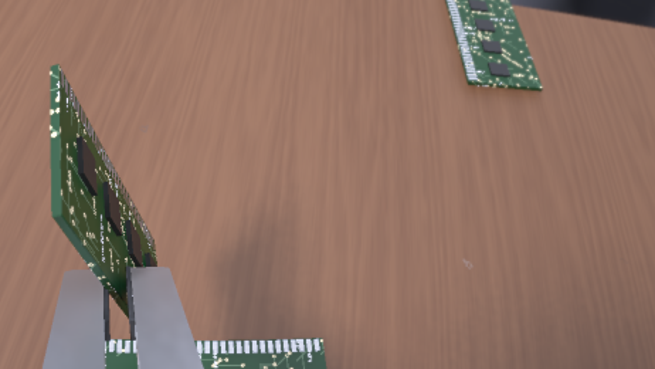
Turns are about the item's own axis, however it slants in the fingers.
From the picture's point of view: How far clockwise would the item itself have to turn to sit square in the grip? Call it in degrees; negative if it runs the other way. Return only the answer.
16
